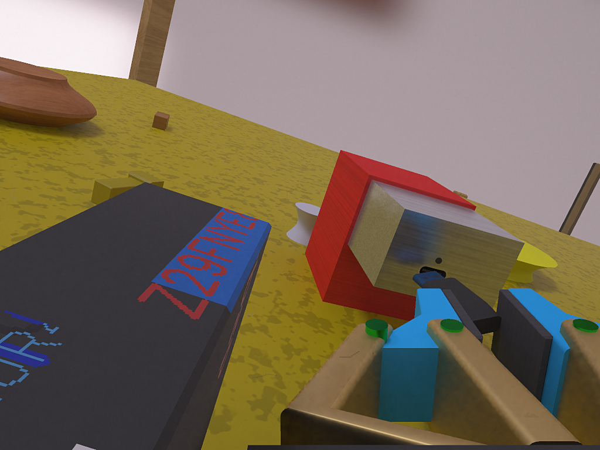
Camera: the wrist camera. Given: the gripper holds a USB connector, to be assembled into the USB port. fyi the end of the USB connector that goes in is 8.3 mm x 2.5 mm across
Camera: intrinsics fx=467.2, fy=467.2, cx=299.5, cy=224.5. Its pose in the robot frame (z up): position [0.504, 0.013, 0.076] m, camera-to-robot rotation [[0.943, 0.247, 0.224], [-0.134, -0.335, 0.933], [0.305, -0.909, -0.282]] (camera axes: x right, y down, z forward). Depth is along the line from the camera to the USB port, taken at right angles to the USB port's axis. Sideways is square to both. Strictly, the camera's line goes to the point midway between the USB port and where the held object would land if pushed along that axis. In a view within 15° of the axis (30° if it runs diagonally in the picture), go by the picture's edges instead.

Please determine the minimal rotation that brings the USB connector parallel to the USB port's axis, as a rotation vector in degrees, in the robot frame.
[1, 0, -11]

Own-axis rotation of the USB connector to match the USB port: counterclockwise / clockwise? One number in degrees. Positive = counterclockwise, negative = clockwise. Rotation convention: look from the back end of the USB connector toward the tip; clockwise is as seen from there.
-18

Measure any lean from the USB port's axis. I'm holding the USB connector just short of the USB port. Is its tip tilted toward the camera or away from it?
Toward the camera.

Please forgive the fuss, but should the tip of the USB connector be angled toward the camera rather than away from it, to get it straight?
No

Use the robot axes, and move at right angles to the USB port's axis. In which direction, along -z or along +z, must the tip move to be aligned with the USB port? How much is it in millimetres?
-z, 0.3 mm

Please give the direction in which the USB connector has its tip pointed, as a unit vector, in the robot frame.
[-0.18, 0.98, -0.02]

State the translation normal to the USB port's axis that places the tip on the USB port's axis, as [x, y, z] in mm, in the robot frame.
[5.3, 0.0, -0.3]

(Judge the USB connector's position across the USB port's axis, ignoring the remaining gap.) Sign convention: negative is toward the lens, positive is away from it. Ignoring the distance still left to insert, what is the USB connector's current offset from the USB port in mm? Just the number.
-4.7
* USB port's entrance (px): [432, 273]
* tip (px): [424, 275]
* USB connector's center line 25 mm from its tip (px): [479, 321]
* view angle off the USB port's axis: 35°
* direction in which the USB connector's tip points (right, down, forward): [-0.31, -0.36, 0.88]
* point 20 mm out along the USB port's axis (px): [462, 305]
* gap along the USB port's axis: 5.2 mm
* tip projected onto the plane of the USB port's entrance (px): [418, 268]
